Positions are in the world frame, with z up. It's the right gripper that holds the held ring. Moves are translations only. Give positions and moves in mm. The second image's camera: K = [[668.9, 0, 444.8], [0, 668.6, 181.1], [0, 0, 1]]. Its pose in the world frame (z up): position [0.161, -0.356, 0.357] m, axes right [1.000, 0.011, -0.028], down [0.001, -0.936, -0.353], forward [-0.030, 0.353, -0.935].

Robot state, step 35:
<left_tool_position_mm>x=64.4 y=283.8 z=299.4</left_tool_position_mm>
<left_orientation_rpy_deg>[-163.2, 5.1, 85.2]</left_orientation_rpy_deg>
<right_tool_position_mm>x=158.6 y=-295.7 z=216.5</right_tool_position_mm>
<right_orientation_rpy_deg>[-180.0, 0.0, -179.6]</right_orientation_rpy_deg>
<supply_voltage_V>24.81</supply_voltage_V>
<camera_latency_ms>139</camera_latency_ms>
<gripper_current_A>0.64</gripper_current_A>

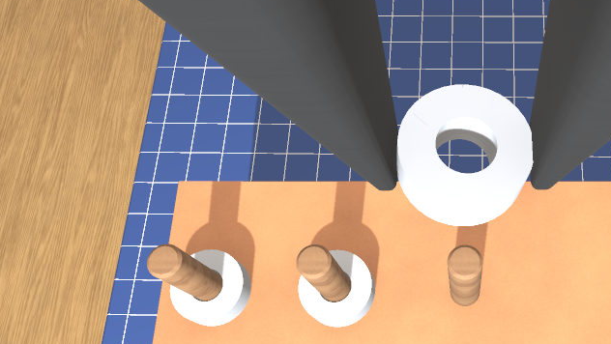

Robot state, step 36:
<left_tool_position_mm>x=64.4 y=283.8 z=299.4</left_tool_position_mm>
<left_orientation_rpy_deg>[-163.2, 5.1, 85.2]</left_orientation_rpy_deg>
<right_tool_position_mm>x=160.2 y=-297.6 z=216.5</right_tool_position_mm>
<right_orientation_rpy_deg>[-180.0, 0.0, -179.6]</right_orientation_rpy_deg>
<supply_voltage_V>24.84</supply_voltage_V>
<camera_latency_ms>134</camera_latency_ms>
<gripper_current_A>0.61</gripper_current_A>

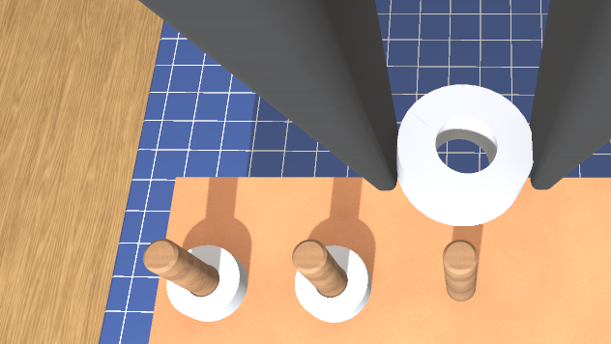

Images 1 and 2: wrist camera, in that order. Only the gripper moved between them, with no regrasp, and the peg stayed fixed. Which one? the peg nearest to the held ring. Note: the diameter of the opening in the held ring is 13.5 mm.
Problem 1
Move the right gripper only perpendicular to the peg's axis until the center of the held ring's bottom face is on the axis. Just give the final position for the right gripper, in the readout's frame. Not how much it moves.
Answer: x=159.5 y=-298.3 z=216.5
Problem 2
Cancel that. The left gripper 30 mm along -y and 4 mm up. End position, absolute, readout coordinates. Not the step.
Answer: x=64.4 y=253.8 z=303.4
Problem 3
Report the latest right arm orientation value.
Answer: [-180.0, 0.0, -179.6]
